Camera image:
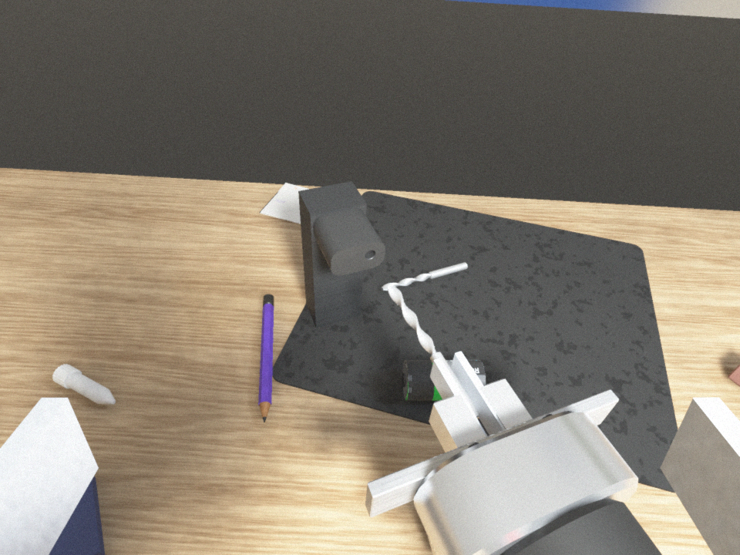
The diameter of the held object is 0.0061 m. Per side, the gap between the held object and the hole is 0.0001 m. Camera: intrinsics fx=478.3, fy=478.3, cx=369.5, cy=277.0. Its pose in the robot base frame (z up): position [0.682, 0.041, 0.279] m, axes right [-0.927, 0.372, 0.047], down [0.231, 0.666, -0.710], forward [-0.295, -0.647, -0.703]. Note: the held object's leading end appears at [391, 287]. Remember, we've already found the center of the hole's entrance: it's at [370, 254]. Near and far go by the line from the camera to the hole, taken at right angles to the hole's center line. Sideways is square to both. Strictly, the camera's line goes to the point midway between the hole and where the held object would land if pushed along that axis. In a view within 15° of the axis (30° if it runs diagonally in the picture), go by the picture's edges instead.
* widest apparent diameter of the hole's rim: 11 px
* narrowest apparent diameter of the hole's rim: 7 px
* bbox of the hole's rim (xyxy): [365, 250, 375, 259]
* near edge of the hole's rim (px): [368, 251]
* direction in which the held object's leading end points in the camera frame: [-0.47, -0.75, 0.46]
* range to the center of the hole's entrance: 27.6 cm
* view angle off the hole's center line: 47 deg
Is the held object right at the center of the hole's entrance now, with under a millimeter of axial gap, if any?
no
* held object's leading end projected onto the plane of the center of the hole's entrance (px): [370, 251]
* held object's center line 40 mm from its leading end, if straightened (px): [424, 344]
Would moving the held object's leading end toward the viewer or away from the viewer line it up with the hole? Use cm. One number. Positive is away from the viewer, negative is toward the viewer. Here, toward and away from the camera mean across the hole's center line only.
0.23
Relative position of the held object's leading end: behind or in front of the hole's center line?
in front
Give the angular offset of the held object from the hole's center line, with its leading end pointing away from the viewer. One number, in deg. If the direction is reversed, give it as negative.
-13
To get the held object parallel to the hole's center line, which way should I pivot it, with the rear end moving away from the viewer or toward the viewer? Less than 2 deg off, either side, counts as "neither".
toward
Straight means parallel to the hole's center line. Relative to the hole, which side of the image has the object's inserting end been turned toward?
Left
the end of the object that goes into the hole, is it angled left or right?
left
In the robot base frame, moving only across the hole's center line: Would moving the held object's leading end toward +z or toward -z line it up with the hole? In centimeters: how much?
-z, 0.25 cm
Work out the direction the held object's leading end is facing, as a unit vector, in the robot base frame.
[0.13, -0.97, 0.19]
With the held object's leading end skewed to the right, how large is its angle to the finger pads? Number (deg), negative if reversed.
-7
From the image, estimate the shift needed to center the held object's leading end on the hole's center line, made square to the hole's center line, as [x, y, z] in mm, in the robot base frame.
[-0.2, 0.0, -2.5]
